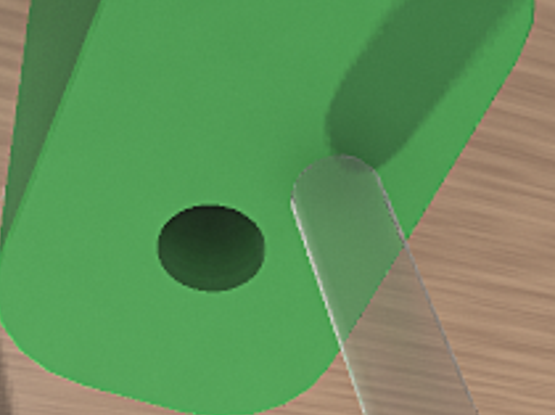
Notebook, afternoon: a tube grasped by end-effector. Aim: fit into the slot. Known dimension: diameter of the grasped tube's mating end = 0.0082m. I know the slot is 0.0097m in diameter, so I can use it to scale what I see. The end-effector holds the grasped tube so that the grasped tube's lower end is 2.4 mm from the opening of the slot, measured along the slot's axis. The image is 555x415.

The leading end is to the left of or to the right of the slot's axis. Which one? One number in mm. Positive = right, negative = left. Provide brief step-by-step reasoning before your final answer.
Leading end at (334, 189), slot at (211, 249)
Gap along the axis ≈ 2.4 mm
Pushed straight in, it lands at (331, 174)
Its miss has a component of 128.3 px right
Scale that way ≈ 11.21 px/mm
Offset = 128.3 / 11.21 = 11.4 mm
So: 11.4
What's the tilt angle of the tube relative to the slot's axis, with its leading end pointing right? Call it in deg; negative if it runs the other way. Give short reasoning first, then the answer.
Leading end at (334, 189)
20 mm back along its center line: (394, 346)
If it were straight, that would be at (361, 331)
The difference has a component of 32.9 px right
At about 12.77 px/mm, that's 32.9 / 12.77 = 2.6 mm
Its back end leans asin(2.6 / 20) = 7° that way, so its leading end points left
So: -7
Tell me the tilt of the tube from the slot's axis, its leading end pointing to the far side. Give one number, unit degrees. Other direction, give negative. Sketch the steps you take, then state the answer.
If it were straight, the tube would be seen about 33° from end-on
It's seen about 40° from end-on
Its back end leans 40 - 33 = 7° to the far side, so its leading end points to the near side
So: -7
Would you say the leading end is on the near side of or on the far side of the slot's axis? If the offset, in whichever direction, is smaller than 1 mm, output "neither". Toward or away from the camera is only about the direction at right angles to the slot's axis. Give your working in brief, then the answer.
Leading end at (334, 189), slot at (211, 249)
Gap along the axis ≈ 2.4 mm
Pushed straight in, it lands at (331, 174)
Its miss has a component of 64.7 px to the near side
Scale that way ≈ 9.34 px/mm
Offset = 64.7 / 9.34 = 6.9 mm
So: Near side
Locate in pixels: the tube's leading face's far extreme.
(336, 221)
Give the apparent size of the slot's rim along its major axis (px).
109 px
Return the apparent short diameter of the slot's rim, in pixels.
87 px
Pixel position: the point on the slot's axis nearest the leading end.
(212, 264)
